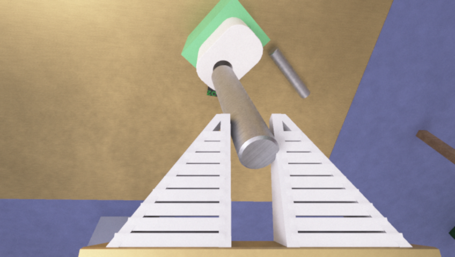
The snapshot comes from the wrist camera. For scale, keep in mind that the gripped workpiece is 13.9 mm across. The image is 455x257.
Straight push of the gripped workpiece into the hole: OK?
Not yet. Swing the gripped workpiece's back end 6° to the left, pivoting on its leading end. Move the gripped workpiece 1 mm to the right and 5 mm further from the camera. Then push it straight in.
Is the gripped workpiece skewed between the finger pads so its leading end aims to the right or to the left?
left
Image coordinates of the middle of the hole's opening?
(223, 70)
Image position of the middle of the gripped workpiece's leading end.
(222, 76)
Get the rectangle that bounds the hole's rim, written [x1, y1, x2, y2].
[212, 60, 233, 80]
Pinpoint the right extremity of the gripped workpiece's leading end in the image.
(232, 74)
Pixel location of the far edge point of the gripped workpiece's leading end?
(224, 85)
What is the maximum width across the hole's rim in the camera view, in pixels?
21 px
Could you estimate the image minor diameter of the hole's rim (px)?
20 px
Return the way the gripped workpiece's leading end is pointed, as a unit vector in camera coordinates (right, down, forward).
[-0.18, -0.53, 0.83]
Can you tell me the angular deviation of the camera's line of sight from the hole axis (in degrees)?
18°
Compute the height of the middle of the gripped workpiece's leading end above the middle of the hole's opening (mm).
26 mm
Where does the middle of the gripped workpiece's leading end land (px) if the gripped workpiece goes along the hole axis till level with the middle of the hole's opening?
(220, 63)
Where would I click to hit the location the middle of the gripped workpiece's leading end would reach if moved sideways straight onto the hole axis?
(225, 84)
